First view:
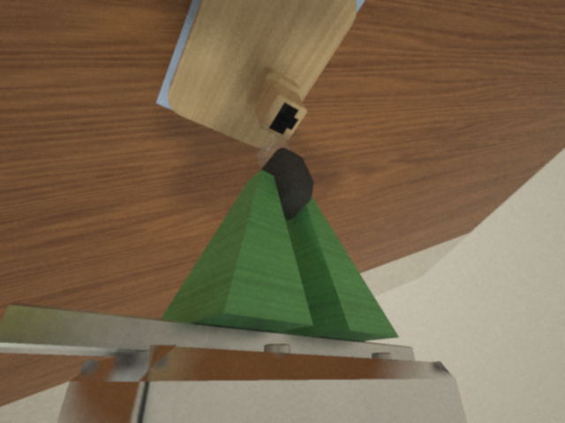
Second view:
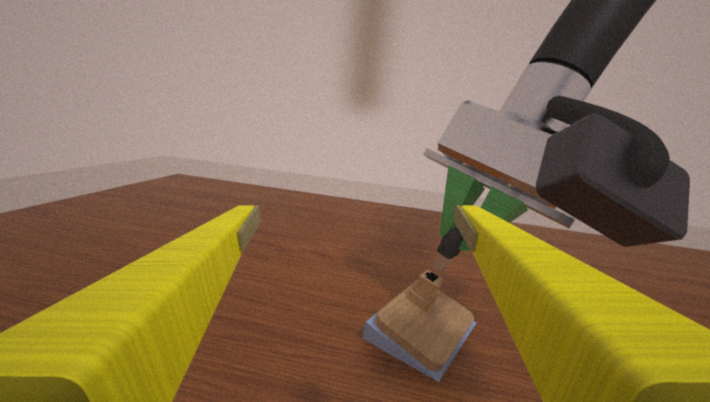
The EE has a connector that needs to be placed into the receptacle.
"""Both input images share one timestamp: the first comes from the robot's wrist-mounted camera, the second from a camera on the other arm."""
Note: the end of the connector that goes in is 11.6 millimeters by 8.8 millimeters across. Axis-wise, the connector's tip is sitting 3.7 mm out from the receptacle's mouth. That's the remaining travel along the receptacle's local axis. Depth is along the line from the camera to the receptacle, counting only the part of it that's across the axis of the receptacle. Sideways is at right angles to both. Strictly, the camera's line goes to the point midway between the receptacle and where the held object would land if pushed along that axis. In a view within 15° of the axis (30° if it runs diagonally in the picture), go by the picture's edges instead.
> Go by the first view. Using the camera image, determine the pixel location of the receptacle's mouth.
(283, 119)
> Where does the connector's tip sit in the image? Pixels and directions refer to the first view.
(271, 147)
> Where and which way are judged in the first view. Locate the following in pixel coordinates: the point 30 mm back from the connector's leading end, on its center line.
(288, 196)
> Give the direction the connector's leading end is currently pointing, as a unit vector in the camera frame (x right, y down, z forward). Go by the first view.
[-0.22, -0.69, 0.69]
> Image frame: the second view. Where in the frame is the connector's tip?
(439, 268)
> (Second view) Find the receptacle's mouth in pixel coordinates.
(432, 277)
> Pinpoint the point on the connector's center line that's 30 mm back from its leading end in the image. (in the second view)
(455, 236)
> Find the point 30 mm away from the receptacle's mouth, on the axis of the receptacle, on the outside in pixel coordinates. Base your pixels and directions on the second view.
(448, 245)
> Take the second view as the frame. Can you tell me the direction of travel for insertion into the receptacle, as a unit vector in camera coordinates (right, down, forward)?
[-0.28, 0.86, 0.42]
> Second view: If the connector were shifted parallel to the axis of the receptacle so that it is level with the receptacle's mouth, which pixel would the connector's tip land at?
(437, 271)
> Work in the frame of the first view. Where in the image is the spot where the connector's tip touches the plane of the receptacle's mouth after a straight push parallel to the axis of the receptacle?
(269, 142)
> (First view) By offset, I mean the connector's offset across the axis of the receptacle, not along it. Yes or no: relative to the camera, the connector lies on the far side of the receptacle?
Yes
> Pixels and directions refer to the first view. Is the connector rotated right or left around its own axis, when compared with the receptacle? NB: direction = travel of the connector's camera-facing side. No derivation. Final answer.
Right
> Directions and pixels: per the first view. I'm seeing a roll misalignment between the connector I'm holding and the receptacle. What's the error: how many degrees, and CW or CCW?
6° CW
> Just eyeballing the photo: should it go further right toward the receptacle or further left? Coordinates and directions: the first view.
It should go further right.
